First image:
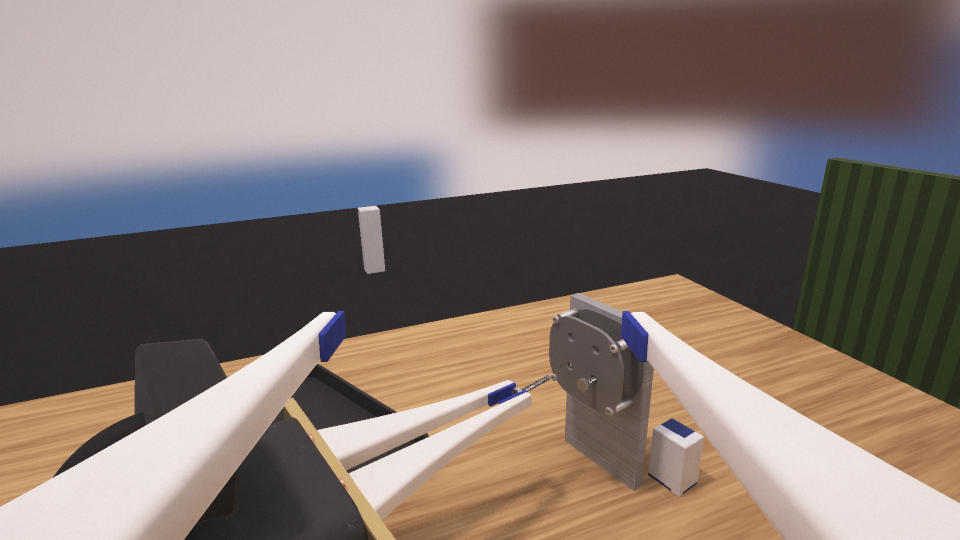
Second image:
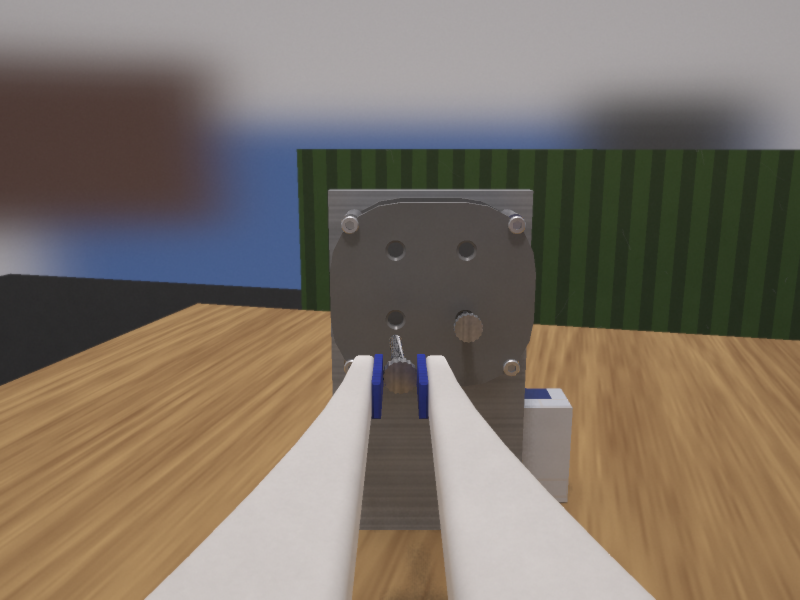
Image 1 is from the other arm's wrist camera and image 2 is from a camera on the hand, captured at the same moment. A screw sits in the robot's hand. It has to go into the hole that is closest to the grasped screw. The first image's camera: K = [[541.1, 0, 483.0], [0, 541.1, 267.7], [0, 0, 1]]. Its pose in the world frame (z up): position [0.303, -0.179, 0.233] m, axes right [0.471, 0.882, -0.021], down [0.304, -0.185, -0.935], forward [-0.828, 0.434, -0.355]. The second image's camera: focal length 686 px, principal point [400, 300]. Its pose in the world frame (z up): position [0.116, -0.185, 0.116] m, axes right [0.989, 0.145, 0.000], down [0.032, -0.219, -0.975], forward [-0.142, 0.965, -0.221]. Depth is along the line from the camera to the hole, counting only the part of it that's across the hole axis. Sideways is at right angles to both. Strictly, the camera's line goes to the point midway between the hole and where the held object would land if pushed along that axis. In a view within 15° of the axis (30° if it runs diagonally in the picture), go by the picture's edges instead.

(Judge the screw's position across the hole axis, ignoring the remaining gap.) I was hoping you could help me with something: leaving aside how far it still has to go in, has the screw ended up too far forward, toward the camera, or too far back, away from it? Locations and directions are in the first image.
back

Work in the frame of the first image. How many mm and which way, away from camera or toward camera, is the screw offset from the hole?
0.7 mm away from the camera.

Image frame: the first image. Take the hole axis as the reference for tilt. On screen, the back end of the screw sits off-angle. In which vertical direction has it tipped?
Down

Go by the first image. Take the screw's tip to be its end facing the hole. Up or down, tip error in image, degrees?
Up 3.3°
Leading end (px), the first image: [549, 377]
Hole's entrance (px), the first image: [569, 366]
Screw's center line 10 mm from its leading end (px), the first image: [536, 384]
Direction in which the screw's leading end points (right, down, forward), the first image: [0.77, -0.27, 0.57]
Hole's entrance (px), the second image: [395, 319]
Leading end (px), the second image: [395, 340]
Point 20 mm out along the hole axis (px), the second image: [395, 341]
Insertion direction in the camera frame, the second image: [0.00, -0.22, 0.98]
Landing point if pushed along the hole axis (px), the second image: [395, 323]
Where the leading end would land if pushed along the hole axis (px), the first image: [569, 367]
